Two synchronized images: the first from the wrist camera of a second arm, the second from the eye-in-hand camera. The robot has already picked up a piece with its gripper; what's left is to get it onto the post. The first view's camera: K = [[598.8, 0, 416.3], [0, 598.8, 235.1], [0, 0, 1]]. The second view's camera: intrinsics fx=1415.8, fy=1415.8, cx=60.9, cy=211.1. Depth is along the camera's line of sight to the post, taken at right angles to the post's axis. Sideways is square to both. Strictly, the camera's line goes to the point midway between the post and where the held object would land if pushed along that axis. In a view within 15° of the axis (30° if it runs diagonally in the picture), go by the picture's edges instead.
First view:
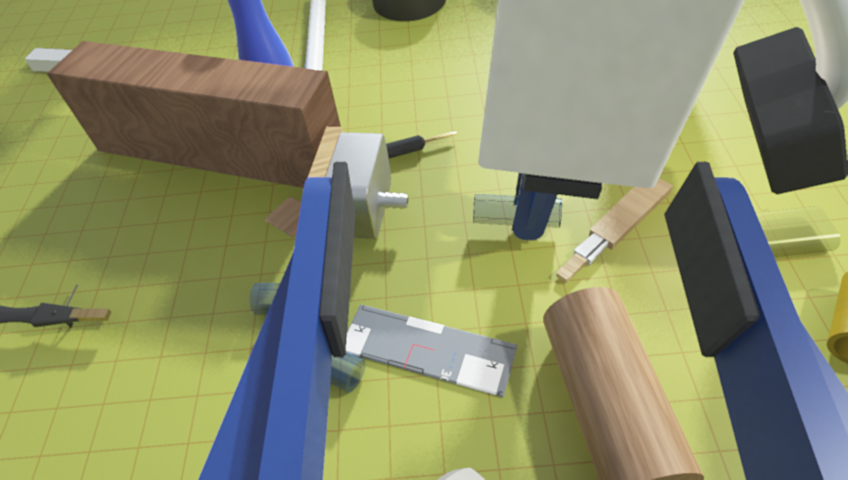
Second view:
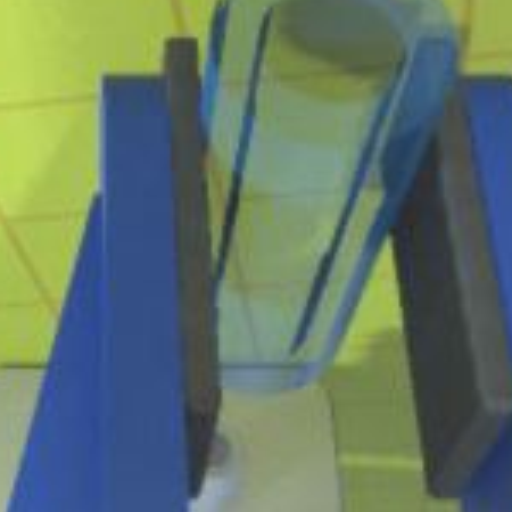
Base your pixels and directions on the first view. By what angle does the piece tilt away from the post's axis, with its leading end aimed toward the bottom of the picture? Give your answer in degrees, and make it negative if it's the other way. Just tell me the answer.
0

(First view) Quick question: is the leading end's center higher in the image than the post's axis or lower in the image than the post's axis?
Lower

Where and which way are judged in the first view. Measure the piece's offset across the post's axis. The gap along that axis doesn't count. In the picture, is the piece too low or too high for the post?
It's too low in the picture.

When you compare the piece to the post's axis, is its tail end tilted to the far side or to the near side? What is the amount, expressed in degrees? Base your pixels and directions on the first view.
1° to the far side
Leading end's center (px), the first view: [473, 208]
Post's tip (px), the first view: [407, 201]
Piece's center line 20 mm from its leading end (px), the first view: [520, 210]
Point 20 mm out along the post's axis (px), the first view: [452, 203]
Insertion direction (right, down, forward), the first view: [-0.98, -0.06, 0.16]
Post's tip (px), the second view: [212, 448]
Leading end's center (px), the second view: [258, 315]
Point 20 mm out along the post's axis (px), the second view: [236, 376]
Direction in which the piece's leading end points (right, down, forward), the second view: [0.02, 0.45, 0.89]
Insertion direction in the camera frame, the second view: [0.00, 0.44, 0.90]
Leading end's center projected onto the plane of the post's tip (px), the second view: [219, 433]
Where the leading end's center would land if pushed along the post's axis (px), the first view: [407, 204]
